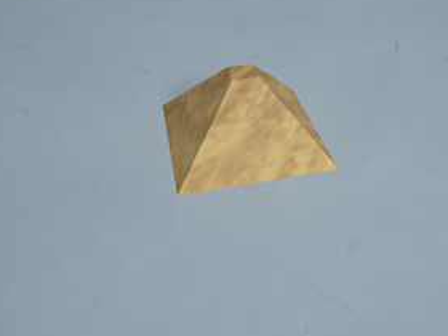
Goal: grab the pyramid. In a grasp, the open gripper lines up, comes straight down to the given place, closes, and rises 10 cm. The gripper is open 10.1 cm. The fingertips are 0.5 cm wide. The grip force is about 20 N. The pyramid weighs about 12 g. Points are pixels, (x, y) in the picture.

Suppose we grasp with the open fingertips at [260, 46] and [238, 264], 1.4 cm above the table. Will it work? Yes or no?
No
